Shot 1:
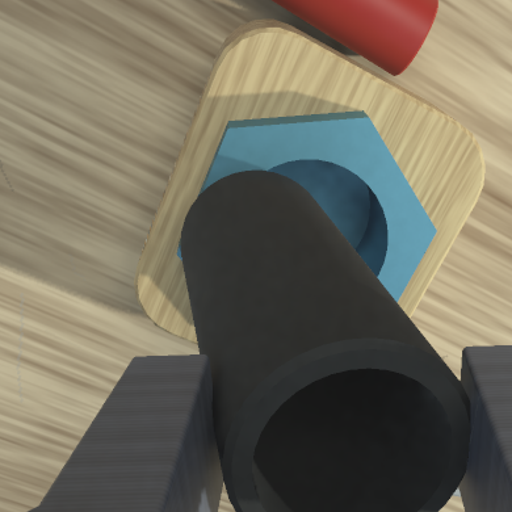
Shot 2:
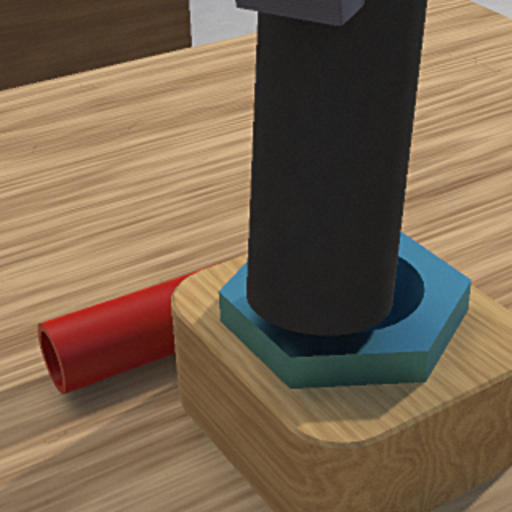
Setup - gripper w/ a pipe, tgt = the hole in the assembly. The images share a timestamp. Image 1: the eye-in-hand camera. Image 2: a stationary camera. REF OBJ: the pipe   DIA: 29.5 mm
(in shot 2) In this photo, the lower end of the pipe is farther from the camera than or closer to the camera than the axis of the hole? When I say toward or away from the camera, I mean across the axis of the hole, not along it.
closer

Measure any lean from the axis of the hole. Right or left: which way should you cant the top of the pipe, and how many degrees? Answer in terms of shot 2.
Left, 3 degrees

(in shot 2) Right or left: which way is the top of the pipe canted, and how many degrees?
Right, 3 degrees

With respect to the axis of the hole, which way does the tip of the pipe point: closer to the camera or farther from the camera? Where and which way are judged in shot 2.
closer

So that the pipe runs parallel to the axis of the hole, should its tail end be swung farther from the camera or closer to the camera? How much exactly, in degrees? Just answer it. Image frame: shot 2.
6° closer
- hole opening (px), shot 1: [308, 242]
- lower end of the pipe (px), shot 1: [256, 246]
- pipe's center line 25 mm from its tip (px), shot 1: [276, 291]
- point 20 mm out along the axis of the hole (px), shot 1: [317, 276]
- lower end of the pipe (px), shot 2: [319, 296]
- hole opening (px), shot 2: [345, 285]
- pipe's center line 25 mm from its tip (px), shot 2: [328, 182]
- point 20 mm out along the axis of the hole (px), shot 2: [348, 203]
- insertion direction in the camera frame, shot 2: [0.00, 0.84, 0.55]
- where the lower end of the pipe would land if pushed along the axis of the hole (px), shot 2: [319, 310]
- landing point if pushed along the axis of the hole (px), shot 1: [255, 241]

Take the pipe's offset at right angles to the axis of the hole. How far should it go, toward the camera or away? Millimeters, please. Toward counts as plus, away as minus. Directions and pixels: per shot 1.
-2 mm

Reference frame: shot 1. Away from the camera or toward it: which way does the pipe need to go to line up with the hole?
away
